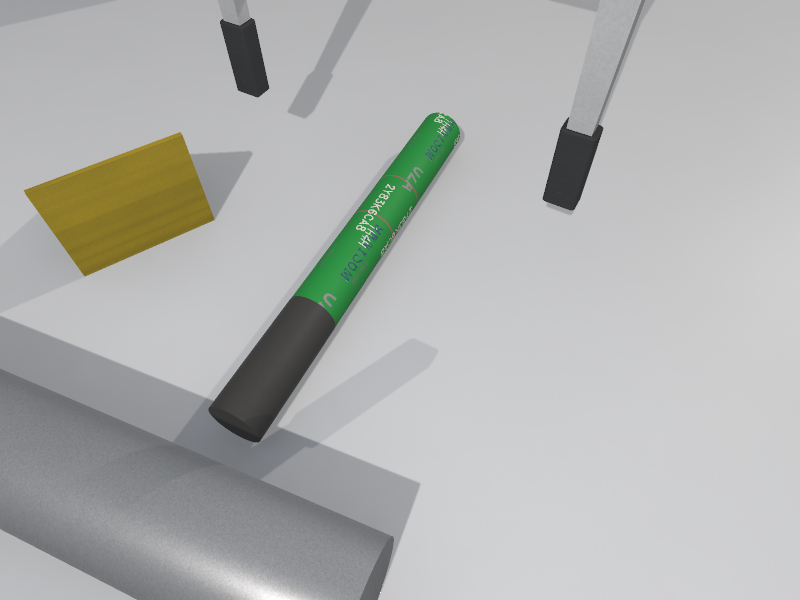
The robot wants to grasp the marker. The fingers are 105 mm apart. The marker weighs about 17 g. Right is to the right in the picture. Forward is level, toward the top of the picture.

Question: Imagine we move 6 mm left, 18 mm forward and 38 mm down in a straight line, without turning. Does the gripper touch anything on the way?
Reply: Yes.
